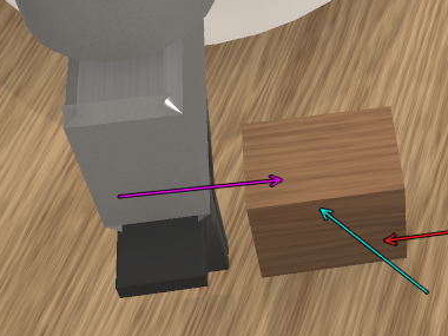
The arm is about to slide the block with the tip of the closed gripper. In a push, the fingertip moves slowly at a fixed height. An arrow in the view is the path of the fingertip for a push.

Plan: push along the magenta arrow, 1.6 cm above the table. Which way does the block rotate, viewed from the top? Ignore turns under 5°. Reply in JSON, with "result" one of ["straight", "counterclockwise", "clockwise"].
{"result": "clockwise"}
